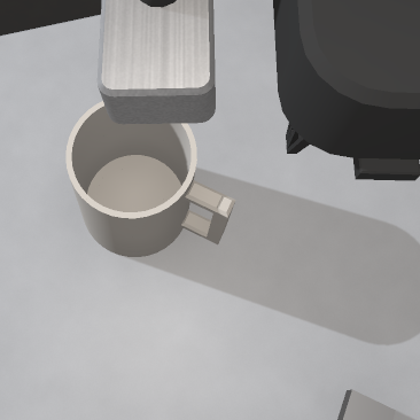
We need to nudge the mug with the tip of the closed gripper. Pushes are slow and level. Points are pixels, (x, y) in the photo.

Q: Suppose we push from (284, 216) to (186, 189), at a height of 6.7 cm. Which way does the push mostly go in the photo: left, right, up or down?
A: left

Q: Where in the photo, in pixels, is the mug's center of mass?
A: (142, 187)

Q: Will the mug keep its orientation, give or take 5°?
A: Yes.
